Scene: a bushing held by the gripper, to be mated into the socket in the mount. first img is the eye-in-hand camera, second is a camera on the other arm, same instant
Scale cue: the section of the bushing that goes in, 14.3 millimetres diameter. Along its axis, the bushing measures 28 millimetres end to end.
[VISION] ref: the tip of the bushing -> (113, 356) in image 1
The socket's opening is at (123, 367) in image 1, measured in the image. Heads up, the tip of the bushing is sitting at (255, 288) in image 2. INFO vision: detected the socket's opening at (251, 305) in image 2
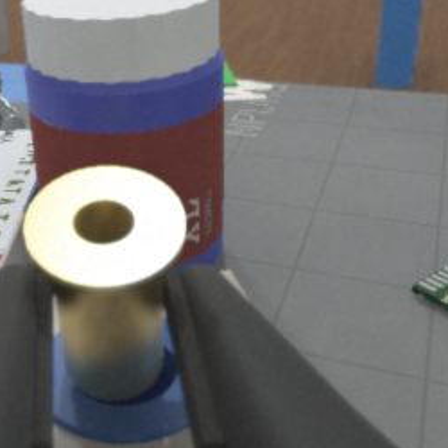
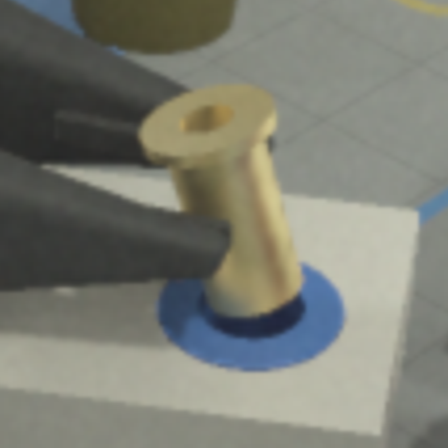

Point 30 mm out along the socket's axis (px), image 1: (111, 185)
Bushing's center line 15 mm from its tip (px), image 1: (108, 291)
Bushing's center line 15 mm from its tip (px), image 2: (230, 200)
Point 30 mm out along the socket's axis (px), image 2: (259, 132)
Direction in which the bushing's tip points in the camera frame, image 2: [0.21, 0.86, 0.47]
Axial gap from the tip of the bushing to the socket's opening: 2.2 mm
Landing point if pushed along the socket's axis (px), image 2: (254, 300)
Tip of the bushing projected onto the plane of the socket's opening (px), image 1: (114, 367)
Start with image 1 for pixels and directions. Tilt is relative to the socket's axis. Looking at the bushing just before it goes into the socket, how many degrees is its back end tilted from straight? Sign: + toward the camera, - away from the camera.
+17°
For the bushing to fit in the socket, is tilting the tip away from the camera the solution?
No
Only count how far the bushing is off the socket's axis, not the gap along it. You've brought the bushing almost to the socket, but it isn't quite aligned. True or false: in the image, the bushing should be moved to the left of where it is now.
False
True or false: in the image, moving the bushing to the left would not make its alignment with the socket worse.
False
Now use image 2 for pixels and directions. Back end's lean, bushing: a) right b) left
b
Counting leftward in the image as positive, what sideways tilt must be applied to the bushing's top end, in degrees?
-16°
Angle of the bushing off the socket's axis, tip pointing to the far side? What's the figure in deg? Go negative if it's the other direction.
-5
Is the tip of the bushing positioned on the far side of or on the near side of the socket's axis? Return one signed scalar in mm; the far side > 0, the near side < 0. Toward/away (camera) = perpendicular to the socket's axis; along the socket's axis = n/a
1.3
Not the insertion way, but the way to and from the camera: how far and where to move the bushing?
1.3 mm closer to the camera
